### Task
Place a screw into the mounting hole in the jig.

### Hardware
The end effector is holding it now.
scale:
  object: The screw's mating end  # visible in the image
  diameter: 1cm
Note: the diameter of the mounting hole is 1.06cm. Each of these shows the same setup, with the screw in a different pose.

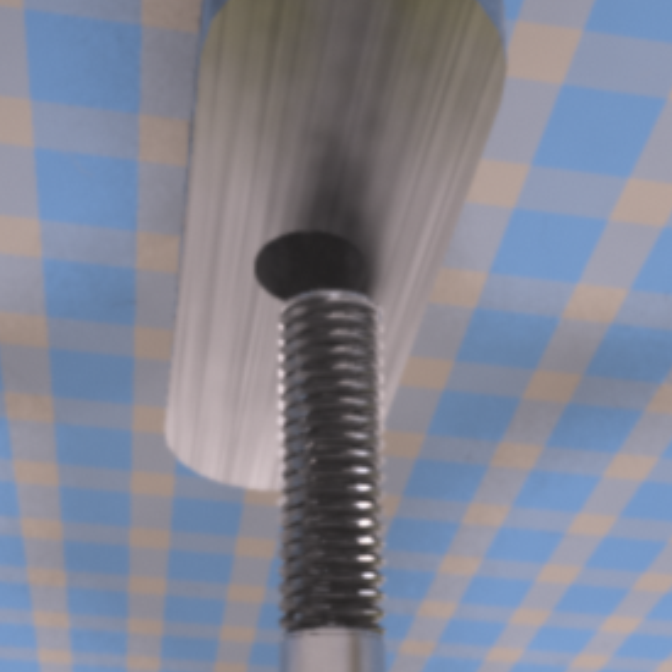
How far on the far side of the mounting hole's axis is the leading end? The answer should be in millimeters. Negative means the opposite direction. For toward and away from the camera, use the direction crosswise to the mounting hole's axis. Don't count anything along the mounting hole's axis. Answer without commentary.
3.3
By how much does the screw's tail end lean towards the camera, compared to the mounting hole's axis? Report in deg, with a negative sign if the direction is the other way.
-14
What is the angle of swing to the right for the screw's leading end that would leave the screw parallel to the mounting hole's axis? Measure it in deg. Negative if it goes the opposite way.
1
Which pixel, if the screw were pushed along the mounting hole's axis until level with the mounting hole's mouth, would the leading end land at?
[331, 294]
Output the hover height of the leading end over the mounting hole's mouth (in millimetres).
1.9

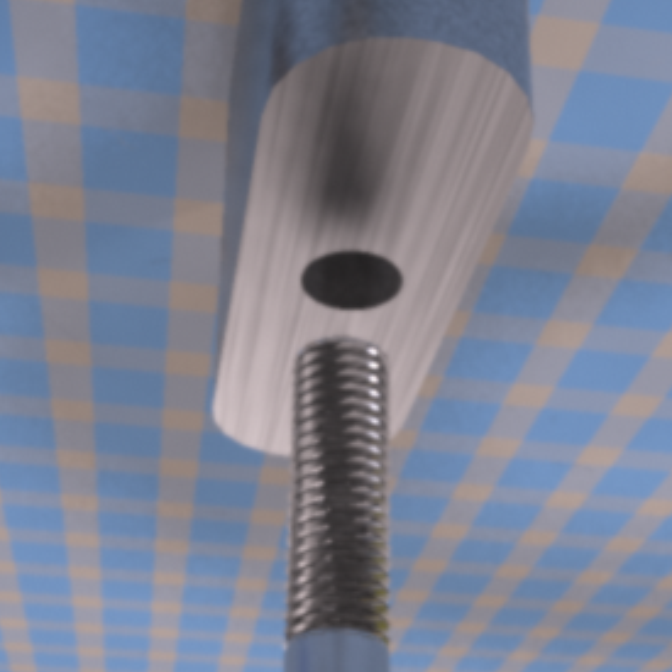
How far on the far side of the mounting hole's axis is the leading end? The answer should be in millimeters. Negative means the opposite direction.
1.1
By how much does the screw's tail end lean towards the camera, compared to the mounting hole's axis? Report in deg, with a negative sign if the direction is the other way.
4
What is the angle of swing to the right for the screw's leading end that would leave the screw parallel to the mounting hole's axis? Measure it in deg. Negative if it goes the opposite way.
0
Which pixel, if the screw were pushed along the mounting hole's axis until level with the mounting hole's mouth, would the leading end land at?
[342, 287]
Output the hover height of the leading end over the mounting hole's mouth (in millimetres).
8.9
